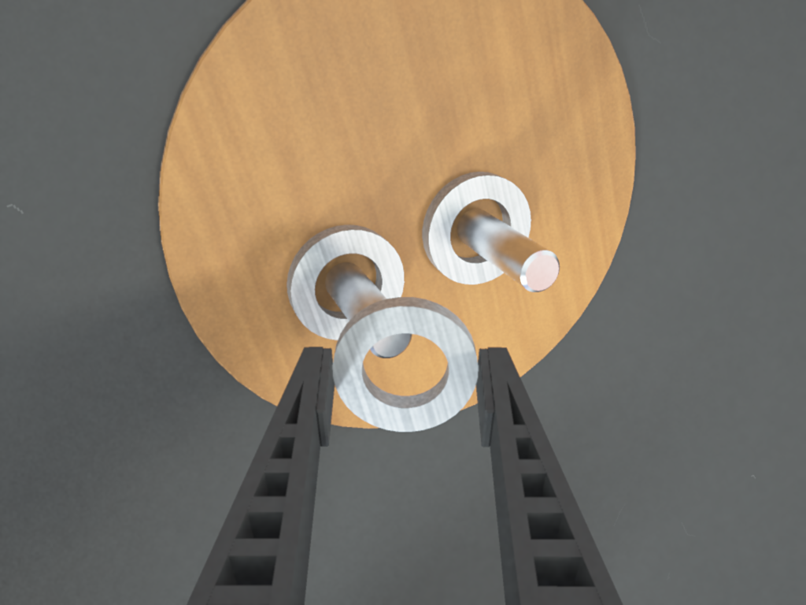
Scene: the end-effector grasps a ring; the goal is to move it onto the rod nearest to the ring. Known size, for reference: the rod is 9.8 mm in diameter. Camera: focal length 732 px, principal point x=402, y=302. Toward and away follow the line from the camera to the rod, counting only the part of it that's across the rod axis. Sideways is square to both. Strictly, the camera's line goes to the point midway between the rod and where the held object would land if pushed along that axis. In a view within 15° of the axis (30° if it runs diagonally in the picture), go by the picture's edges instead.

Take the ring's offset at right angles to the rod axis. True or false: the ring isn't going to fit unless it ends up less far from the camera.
True
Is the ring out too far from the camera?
Yes
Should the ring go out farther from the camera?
No
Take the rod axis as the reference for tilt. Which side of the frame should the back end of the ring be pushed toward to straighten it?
Right
